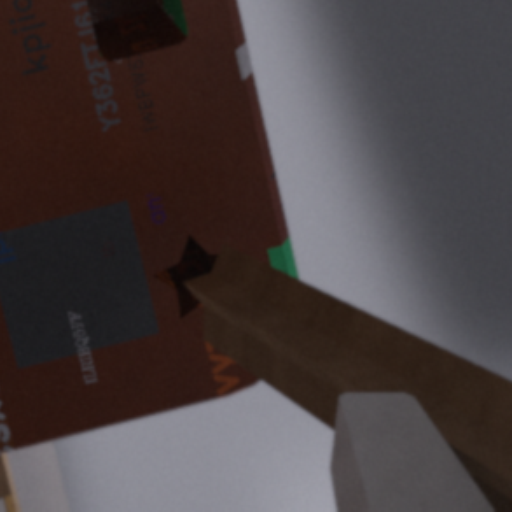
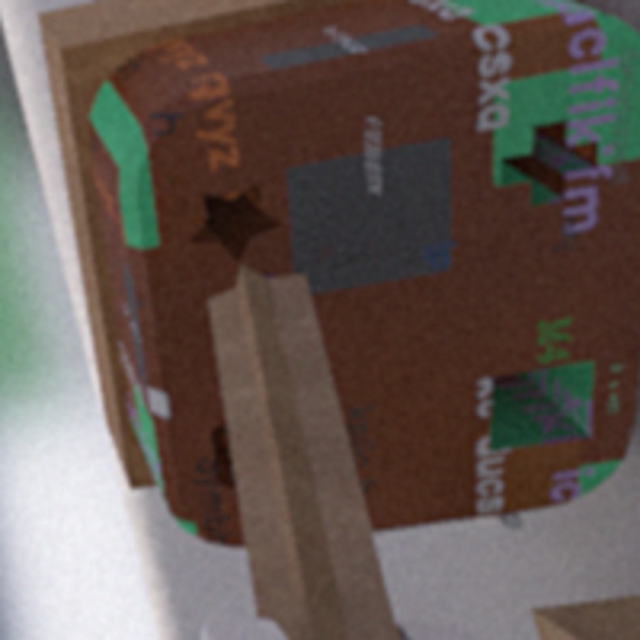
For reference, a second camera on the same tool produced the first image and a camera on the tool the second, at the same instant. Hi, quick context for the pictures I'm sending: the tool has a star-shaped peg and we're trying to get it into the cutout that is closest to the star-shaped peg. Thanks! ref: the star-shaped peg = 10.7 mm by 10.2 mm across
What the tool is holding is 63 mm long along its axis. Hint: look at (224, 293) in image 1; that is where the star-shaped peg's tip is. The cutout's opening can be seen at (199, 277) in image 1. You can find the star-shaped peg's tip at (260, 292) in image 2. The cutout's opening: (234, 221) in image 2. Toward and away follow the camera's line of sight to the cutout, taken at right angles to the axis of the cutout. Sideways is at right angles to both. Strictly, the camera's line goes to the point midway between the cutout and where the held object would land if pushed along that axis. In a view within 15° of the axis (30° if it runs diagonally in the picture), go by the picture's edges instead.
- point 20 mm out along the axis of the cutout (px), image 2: (306, 316)
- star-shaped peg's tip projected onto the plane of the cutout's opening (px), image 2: (229, 249)

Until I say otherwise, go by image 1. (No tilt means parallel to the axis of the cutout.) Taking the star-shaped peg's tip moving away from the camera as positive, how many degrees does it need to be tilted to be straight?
-10°

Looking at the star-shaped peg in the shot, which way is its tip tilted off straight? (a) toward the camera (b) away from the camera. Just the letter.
b

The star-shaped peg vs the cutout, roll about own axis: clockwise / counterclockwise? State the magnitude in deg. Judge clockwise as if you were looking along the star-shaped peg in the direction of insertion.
15° clockwise
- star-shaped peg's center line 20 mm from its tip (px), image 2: (293, 447)
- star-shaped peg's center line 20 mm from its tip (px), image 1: (322, 349)
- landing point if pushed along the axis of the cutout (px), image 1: (199, 249)

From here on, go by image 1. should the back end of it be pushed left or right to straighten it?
left

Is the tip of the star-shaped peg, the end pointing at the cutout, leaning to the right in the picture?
No
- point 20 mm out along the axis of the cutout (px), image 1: (255, 382)

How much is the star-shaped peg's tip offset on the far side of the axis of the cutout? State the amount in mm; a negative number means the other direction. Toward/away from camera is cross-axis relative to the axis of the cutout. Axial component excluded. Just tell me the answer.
-3

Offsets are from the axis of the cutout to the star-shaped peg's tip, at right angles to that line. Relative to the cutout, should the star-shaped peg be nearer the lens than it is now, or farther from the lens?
Farther

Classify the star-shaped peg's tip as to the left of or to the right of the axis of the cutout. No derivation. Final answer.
right

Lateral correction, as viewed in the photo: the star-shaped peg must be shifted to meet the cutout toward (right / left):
Left
